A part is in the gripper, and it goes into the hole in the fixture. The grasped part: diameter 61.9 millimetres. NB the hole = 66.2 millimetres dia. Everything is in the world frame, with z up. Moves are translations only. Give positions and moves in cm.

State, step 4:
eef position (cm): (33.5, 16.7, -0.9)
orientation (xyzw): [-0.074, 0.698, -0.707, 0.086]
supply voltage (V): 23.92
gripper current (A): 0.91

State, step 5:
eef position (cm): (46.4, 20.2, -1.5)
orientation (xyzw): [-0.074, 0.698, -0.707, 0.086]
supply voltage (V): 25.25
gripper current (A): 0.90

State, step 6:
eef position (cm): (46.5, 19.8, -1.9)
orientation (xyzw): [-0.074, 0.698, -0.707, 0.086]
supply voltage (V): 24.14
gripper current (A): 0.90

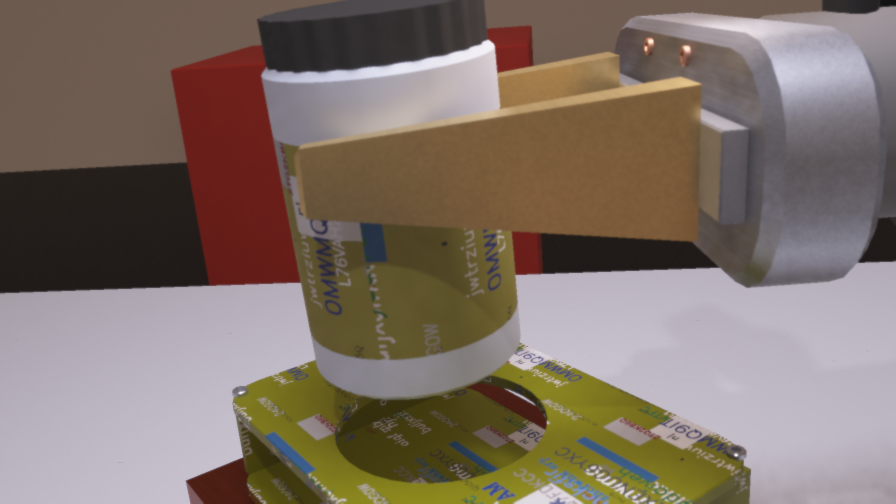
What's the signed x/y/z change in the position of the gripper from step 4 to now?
(13.0, 3.1, -1.0)

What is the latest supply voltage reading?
24.14 V
